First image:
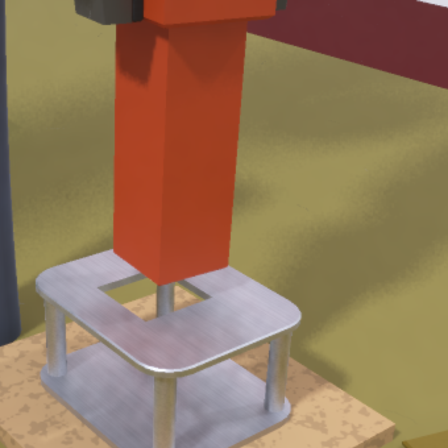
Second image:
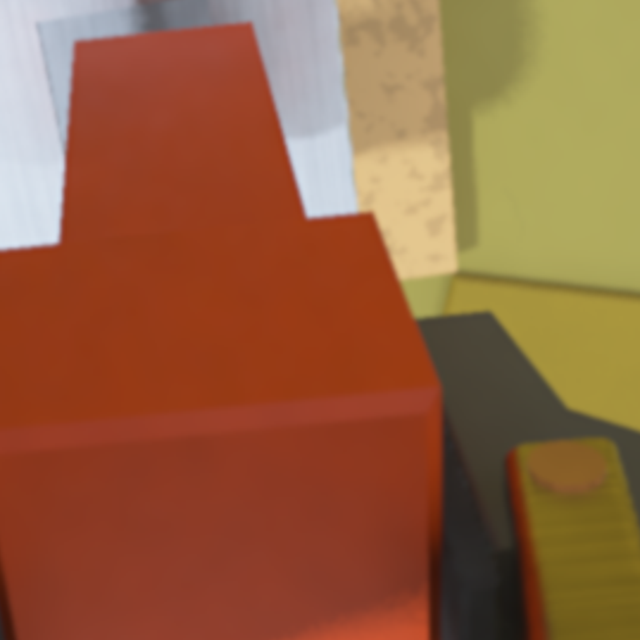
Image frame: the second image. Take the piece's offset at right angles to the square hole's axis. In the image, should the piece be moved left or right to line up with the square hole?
Left

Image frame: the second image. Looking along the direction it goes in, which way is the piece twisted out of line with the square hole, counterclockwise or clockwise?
It's twisted 4° clockwise out of line.

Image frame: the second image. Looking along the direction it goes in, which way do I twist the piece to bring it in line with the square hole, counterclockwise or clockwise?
Twist it 4° counterclockwise.
